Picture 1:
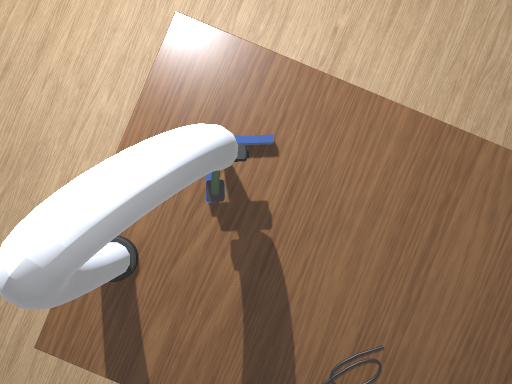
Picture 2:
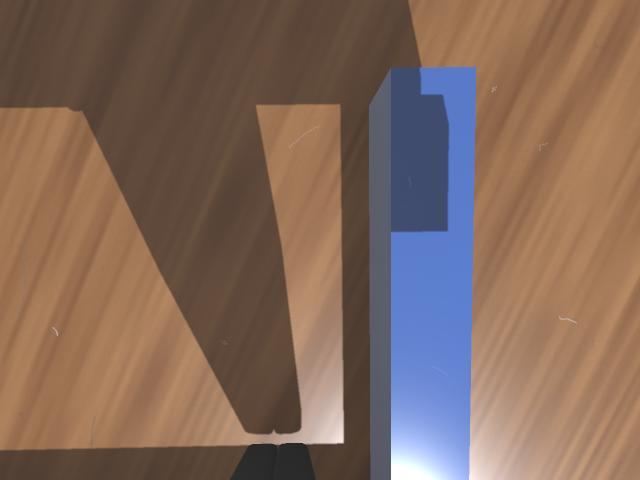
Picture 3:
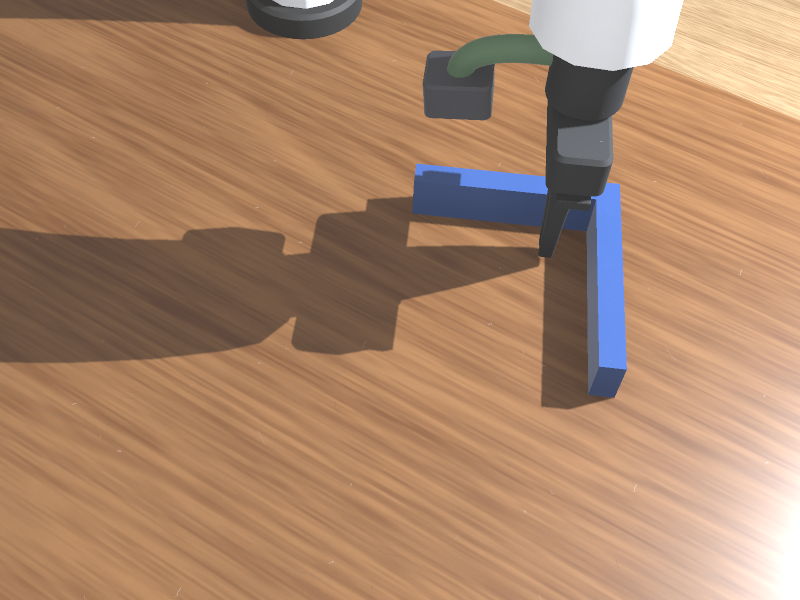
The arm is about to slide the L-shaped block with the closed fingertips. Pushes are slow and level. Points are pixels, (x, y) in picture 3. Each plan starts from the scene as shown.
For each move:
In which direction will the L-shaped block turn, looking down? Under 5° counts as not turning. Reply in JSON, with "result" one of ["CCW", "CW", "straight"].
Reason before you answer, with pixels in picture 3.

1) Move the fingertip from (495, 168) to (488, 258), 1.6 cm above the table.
Center of mass: (556, 243)
Looking along the push, its line passes 4.1 cm right of the center of mass.
Pushing on the right turns it counterclockwise.
Answer: {"result": "CCW"}

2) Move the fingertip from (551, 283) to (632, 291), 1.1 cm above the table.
Center of mass: (556, 243)
Looking along the push, its line passes 2.8 cm right of the center of mass.
Pushing on the right turns it counterclockwise.
Answer: {"result": "CCW"}

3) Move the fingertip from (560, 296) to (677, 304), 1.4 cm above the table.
Center of mass: (556, 243)
Looking along the push, its line passes 3.9 cm right of the center of mass.
Pushing on the right turns it counterclockwise.
Answer: {"result": "CCW"}
